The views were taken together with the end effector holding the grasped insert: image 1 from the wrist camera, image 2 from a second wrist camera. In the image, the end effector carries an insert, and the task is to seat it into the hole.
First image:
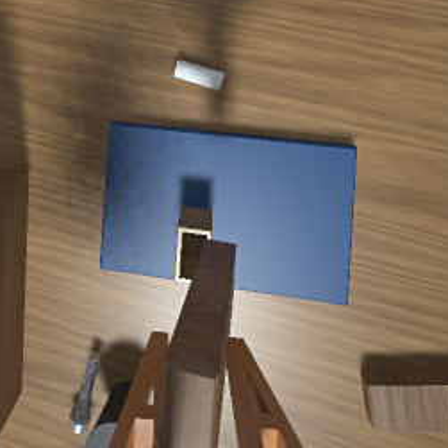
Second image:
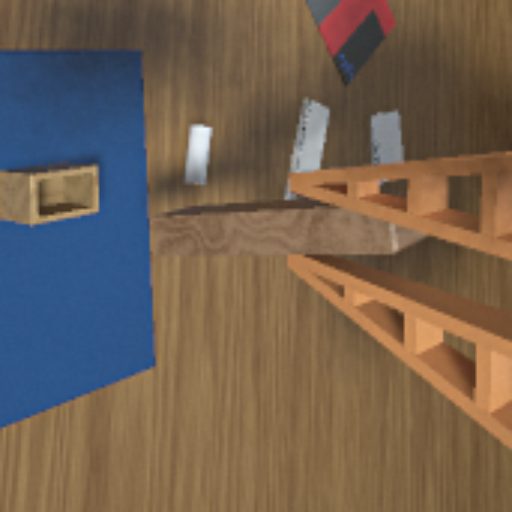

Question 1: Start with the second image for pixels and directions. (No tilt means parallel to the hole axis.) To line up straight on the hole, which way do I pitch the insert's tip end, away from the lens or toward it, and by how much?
Away from the lens, 7°

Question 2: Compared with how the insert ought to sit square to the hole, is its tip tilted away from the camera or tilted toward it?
Toward it

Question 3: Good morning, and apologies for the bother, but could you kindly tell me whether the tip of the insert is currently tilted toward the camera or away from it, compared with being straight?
Toward

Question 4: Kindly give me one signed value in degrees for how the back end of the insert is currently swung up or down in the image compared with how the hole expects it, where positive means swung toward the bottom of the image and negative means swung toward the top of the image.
-8°

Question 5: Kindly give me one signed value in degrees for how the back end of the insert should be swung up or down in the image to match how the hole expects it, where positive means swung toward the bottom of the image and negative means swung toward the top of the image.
+8°

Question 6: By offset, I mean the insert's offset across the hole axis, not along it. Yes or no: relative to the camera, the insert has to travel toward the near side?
Yes

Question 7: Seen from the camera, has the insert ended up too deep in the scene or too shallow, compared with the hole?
Too deep

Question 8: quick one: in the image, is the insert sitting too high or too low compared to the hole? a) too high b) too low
b

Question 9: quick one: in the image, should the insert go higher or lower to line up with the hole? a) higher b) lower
a

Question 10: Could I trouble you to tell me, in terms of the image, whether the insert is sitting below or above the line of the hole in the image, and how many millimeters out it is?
Below, 5.0 mm
